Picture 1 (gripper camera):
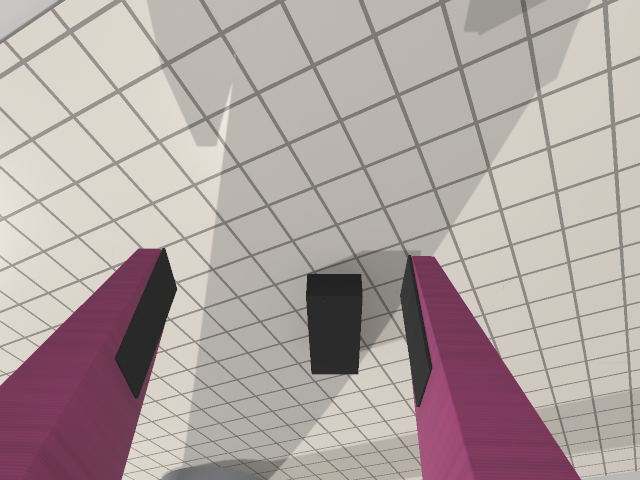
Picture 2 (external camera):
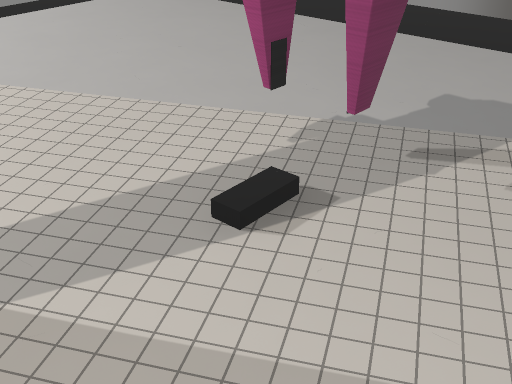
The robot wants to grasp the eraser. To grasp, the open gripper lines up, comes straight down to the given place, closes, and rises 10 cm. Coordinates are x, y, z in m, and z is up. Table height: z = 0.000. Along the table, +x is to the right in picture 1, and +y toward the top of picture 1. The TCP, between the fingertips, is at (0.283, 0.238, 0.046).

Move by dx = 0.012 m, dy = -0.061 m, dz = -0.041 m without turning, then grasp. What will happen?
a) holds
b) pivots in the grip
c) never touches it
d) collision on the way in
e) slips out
a

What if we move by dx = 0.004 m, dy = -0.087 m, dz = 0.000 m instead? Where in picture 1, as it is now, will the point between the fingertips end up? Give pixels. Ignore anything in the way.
(306, 421)

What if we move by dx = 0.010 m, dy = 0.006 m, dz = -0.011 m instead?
(323, 230)

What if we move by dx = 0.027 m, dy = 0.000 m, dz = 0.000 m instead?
(383, 274)
